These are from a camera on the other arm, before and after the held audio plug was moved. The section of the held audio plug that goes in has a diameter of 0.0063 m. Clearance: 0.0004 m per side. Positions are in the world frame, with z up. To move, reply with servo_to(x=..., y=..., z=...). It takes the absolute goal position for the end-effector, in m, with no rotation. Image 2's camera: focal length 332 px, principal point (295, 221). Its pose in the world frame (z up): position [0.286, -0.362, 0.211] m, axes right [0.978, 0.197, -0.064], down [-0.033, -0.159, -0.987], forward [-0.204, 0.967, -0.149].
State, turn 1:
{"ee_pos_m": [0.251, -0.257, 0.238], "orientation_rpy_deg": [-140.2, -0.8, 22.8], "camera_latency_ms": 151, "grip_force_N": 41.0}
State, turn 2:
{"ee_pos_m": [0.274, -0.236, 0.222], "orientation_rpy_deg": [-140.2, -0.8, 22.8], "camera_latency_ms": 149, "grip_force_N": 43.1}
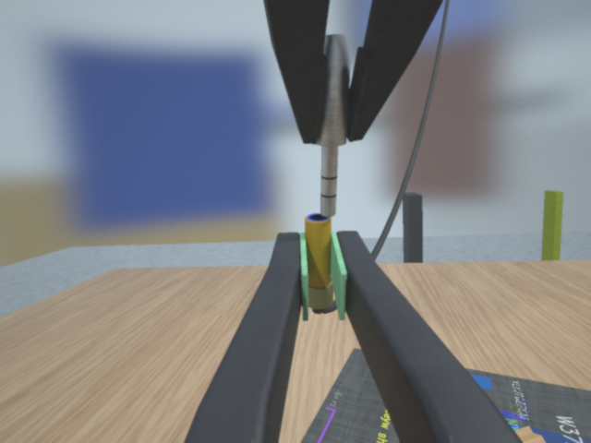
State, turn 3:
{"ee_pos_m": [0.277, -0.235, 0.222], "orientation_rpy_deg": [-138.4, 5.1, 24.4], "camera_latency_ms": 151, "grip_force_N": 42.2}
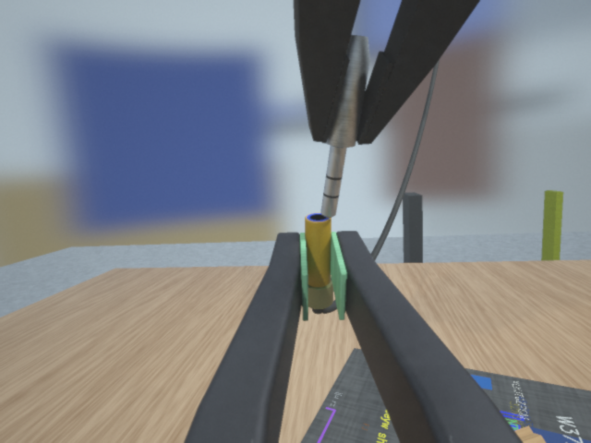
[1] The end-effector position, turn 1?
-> [0.251, -0.257, 0.238]
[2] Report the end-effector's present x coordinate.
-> 0.277
